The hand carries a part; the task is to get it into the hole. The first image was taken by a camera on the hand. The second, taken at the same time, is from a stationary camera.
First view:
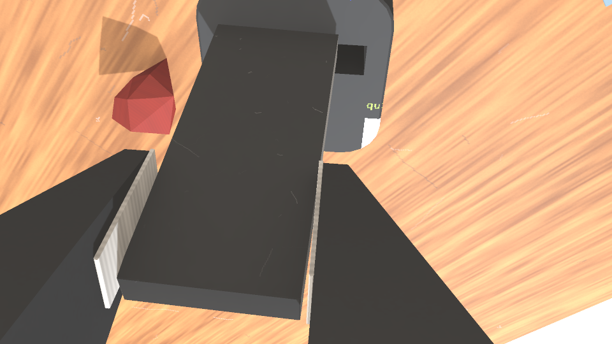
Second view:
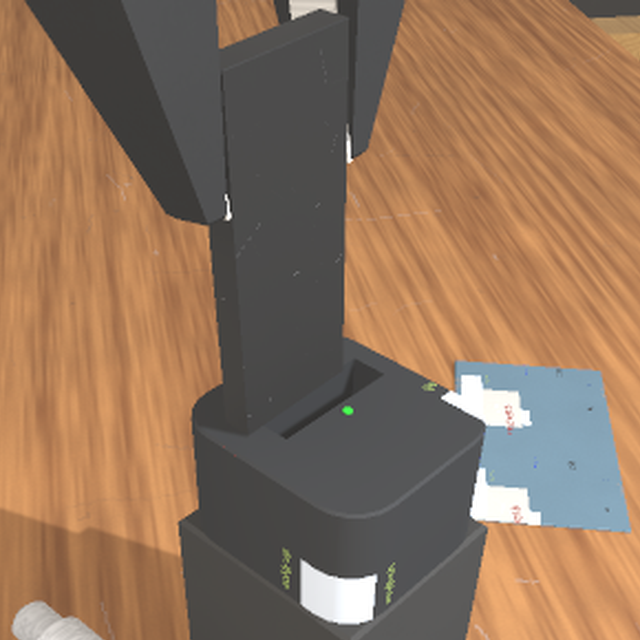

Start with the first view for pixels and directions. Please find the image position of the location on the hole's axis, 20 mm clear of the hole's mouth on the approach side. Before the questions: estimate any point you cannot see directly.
[295, 111]

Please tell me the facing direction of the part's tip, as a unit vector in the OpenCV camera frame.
[0.12, -0.72, 0.69]

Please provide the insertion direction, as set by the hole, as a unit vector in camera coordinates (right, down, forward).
[0.07, -0.72, 0.69]

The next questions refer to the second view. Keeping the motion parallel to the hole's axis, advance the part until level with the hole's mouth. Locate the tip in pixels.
[286, 399]

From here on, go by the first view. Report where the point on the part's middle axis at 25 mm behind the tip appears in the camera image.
[259, 110]

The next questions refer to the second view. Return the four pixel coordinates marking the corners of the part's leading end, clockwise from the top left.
[226, 422], [320, 359], [342, 371], [248, 436]

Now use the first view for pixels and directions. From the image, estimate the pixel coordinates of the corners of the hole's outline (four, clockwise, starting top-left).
[239, 37], [367, 45], [363, 75], [241, 67]

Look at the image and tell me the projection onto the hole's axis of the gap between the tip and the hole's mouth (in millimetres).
1

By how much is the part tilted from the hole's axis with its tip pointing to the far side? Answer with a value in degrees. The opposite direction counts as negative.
-1

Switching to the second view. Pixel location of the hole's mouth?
[322, 396]

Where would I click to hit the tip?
[286, 396]

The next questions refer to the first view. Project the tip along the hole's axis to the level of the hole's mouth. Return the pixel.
[278, 38]

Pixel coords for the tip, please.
[278, 40]

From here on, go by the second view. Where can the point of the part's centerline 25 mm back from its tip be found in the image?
[282, 289]

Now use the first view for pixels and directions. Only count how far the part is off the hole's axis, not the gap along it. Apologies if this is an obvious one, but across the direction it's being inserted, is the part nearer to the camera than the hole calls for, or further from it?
nearer

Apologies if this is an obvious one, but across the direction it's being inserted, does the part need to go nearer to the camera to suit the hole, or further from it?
further

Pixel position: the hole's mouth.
[302, 56]
